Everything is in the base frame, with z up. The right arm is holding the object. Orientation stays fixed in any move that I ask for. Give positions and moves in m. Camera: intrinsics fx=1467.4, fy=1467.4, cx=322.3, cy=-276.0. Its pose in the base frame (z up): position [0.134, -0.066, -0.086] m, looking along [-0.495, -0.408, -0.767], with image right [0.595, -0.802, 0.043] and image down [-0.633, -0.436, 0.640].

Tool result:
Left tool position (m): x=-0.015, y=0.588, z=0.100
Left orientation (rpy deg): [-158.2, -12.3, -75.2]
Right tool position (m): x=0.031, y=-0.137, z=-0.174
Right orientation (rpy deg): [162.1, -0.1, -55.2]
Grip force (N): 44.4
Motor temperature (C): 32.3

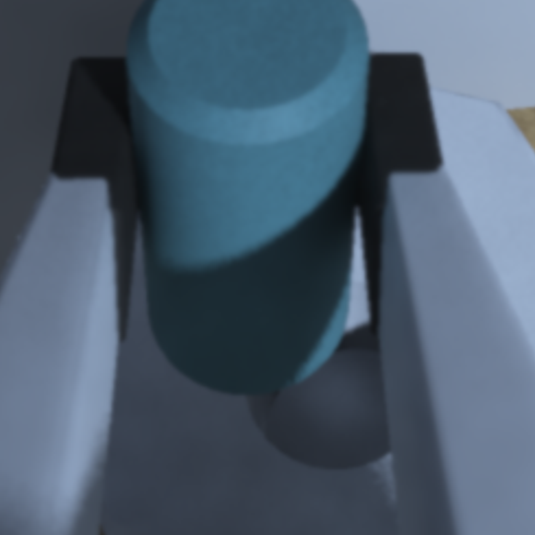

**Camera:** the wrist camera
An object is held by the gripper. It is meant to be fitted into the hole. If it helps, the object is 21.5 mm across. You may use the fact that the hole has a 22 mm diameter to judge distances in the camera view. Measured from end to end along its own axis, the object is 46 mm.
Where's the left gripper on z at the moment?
0.100
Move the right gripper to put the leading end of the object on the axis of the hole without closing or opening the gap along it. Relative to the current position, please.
x=0.005, y=-0.006, z=0.000
